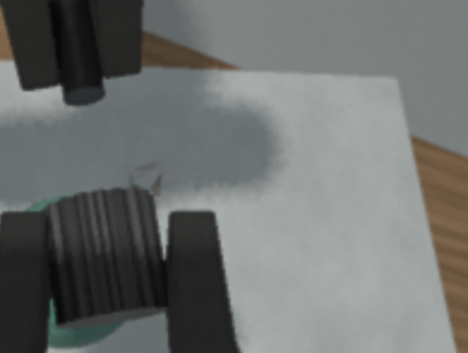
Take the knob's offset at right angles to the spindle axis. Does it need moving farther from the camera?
Yes.

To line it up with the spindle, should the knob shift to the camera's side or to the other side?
the other side

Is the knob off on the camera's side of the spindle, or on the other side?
the camera's side

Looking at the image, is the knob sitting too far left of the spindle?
Yes

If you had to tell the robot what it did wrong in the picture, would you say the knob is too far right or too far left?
I'd say it's too far left.

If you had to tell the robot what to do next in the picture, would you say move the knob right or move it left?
I'd say move it right.
